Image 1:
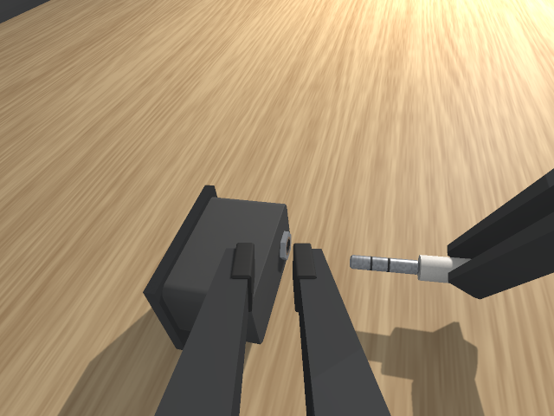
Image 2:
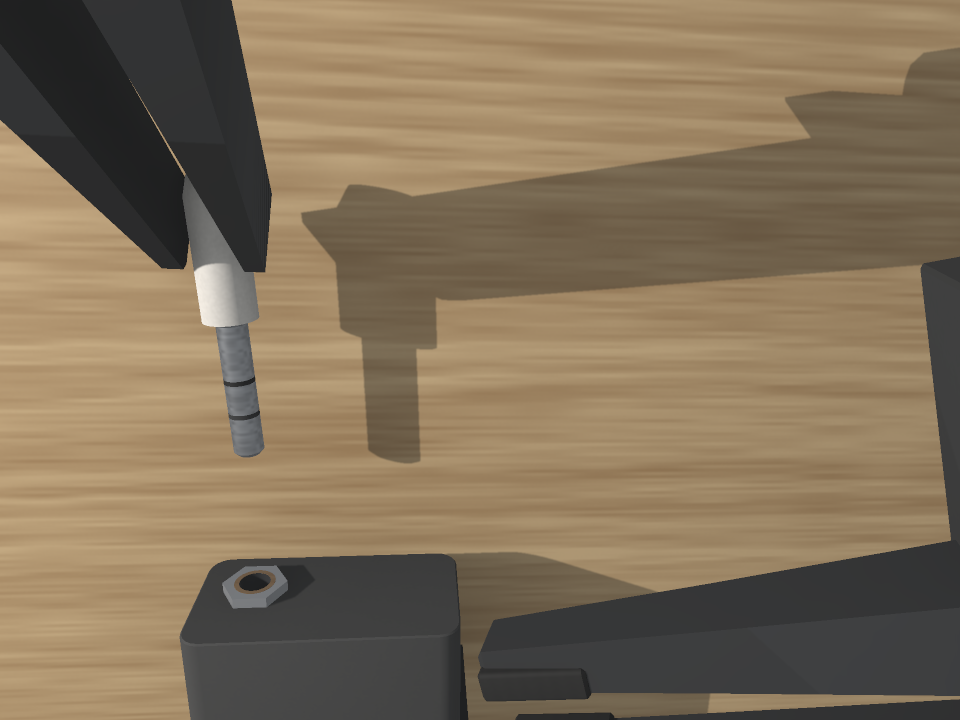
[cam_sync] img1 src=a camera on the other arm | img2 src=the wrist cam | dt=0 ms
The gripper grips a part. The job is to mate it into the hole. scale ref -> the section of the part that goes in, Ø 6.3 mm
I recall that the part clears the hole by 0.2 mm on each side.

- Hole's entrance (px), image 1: (288, 246)
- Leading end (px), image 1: (349, 261)
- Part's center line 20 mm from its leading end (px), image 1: (395, 265)
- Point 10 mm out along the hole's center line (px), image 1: (309, 248)
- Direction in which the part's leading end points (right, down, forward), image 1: [-0.97, -0.06, 0.22]
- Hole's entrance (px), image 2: (255, 581)
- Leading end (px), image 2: (249, 453)
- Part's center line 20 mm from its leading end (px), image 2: (237, 365)
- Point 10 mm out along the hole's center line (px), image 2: (251, 542)
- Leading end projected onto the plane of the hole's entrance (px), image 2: (260, 567)
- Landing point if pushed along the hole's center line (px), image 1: (289, 253)
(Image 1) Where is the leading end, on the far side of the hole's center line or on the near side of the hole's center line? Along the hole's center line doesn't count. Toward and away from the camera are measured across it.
Far side
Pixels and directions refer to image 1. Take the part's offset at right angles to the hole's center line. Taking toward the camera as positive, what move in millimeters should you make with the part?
4.4 mm
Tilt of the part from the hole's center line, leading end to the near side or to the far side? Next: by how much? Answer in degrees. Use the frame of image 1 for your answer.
1 degree to the near side
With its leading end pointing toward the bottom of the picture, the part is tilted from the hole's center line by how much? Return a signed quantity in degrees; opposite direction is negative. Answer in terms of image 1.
2
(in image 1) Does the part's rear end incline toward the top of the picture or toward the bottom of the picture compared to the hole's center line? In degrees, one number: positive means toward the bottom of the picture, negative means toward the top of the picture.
-2
